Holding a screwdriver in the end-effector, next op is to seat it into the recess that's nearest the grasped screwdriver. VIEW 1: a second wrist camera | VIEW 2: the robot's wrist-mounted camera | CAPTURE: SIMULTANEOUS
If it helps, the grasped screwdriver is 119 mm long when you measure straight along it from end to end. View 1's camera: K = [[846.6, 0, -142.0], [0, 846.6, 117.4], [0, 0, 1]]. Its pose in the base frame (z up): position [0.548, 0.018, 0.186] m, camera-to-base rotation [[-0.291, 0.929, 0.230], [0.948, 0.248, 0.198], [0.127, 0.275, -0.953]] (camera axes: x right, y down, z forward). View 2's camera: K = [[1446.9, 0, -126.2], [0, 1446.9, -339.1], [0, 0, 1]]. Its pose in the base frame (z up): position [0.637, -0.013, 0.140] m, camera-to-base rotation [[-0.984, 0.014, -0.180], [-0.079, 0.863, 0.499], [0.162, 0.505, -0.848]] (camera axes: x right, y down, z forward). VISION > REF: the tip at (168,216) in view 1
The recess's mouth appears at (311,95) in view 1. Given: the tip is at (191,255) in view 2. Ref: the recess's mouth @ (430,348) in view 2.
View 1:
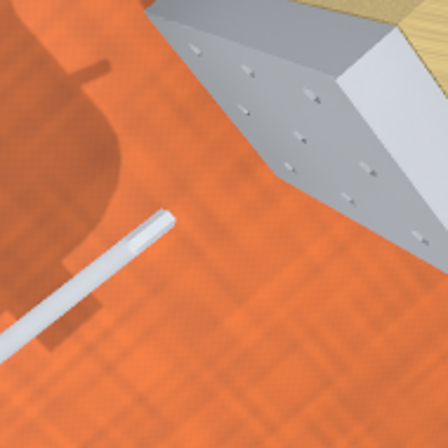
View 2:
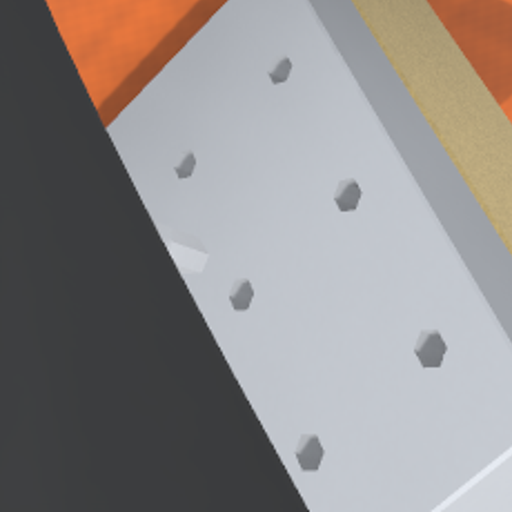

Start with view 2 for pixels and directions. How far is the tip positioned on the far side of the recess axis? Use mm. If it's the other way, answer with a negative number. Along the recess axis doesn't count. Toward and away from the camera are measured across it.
+3.5
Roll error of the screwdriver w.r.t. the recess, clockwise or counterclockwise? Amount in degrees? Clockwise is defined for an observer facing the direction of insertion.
counterclockwise, 1°
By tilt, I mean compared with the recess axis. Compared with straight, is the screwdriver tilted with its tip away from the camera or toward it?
It's tilted with its tip away from the camera.
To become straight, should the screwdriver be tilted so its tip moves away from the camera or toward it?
It should be tilted so its tip moves toward the camera.
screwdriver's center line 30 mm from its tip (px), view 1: (43,315)
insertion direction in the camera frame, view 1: [0.73, -0.68, -0.10]
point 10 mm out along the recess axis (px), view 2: (364,326)
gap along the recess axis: 30.8 mm
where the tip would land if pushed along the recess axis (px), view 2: (404,329)
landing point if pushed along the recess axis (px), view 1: (304,97)
